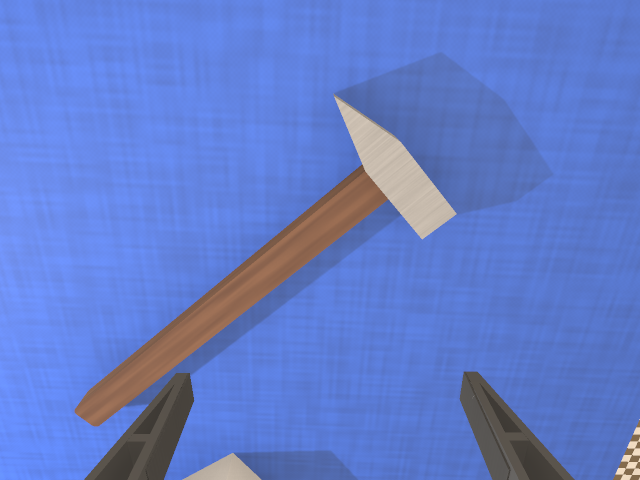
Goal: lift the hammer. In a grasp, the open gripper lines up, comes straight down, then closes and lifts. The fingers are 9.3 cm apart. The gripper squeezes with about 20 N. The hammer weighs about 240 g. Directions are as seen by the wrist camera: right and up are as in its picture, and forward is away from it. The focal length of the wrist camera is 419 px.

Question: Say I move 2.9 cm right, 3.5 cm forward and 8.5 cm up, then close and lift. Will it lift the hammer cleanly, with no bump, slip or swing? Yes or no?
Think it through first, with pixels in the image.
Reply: Open fingertips: (285, 161) and (502, 159)
Their height above the table: 3.1 cm
Way in: clear.
Between the pads: nothing. They close 1.0 cm short of it.
Answer: No

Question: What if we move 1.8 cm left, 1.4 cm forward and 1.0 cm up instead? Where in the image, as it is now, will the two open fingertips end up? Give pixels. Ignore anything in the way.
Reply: (156, 346) and (400, 345)

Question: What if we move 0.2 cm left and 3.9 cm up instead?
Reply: (186, 273) and (455, 271)

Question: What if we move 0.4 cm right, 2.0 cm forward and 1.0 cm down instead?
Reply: (218, 395) and (454, 394)

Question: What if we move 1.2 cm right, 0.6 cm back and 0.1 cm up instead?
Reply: (222, 388) and (502, 387)
